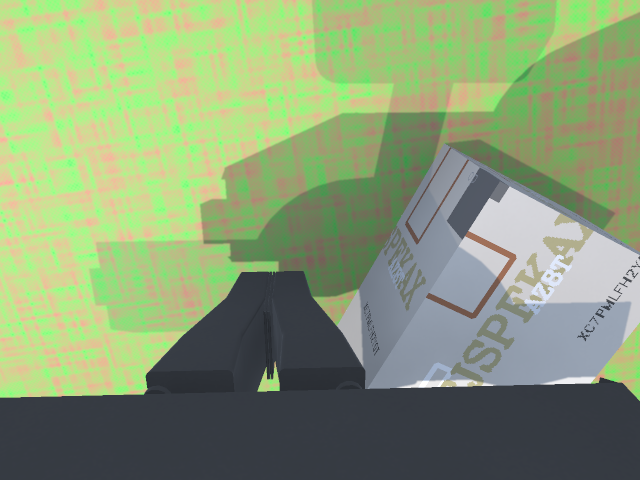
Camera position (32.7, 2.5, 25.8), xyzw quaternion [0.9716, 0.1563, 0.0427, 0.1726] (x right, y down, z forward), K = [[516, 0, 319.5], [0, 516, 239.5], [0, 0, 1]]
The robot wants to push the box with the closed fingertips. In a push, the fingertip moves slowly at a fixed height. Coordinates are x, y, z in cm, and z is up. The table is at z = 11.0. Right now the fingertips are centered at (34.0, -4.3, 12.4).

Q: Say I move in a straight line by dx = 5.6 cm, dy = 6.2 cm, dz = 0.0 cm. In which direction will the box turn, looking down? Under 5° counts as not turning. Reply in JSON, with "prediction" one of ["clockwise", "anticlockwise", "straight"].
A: {"prediction": "clockwise"}
